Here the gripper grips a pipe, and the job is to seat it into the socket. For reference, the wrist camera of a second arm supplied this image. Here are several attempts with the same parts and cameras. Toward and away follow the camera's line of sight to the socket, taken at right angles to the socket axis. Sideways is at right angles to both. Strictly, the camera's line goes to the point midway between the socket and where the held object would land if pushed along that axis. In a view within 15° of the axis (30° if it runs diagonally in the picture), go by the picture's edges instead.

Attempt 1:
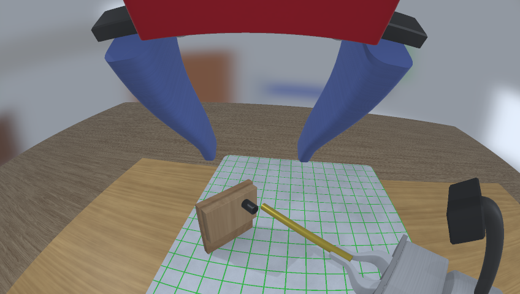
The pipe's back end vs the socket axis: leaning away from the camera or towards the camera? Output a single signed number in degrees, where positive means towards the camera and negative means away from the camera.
0
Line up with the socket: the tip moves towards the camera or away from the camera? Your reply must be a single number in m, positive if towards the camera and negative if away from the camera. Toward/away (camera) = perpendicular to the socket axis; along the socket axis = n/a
0.0086
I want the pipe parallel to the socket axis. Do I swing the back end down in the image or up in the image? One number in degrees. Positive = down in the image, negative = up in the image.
0
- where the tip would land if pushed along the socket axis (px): [262, 206]
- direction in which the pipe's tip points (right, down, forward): [-0.70, -0.31, 0.65]

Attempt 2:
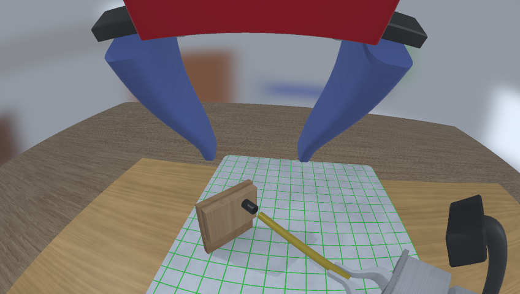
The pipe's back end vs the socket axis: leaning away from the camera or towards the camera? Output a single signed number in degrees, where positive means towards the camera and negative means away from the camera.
-5
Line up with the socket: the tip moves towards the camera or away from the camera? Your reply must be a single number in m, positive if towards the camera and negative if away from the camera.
-0.0010
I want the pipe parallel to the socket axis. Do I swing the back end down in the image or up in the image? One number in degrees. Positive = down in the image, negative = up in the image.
-3
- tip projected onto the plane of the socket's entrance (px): [254, 210]
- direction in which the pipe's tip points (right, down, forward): [-0.70, -0.40, 0.59]

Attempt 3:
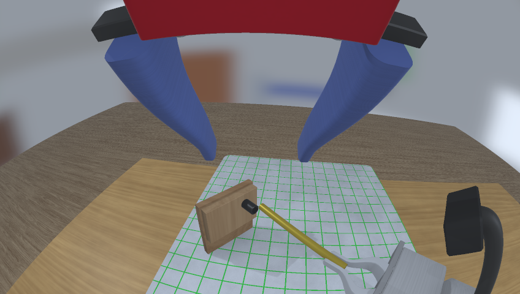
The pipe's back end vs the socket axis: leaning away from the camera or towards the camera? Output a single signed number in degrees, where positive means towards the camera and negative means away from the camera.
0
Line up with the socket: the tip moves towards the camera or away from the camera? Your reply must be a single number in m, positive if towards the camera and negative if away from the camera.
0.0054
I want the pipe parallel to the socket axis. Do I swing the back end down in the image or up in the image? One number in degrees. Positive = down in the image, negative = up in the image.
-4
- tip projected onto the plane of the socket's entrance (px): [261, 206]
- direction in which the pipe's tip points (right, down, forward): [-0.65, -0.36, 0.66]

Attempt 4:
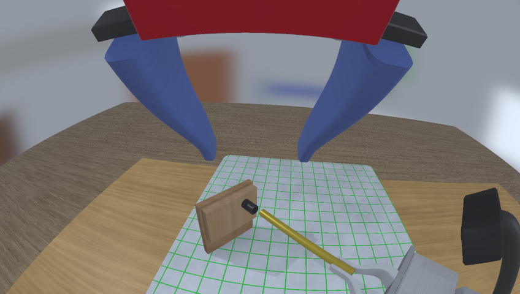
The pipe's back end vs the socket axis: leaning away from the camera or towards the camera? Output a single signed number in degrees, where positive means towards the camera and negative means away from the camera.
2
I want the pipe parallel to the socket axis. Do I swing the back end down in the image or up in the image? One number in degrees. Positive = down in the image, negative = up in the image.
-2
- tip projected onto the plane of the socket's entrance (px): [255, 207]
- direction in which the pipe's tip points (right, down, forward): [-0.67, -0.31, 0.68]

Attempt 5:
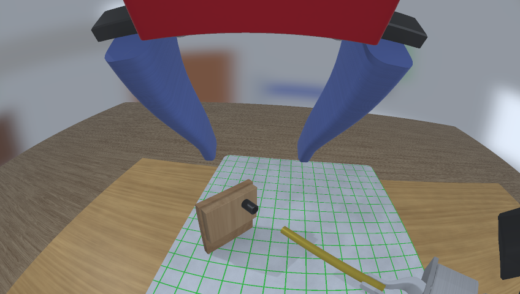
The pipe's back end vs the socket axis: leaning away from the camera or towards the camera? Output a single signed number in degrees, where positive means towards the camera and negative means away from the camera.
0
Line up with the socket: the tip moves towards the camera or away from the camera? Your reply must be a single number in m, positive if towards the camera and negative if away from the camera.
0.0000
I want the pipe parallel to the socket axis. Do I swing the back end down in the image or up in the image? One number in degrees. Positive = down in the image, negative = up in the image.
0
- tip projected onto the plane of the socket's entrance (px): [254, 210]
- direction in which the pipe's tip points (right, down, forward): [-0.70, -0.31, 0.65]

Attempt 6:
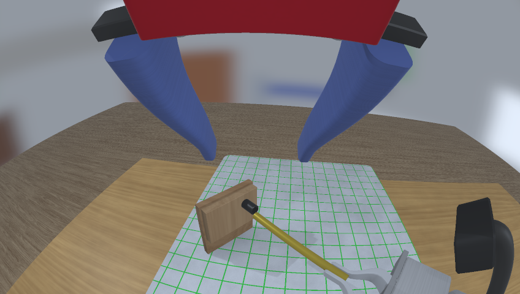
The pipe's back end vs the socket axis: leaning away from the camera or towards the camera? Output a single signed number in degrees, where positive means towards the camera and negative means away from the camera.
-2
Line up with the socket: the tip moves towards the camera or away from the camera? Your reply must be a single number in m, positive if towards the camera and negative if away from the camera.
-0.0055
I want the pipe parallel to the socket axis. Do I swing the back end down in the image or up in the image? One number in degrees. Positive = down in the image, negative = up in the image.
-2
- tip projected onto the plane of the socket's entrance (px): [250, 211]
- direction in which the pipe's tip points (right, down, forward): [-0.69, -0.35, 0.63]
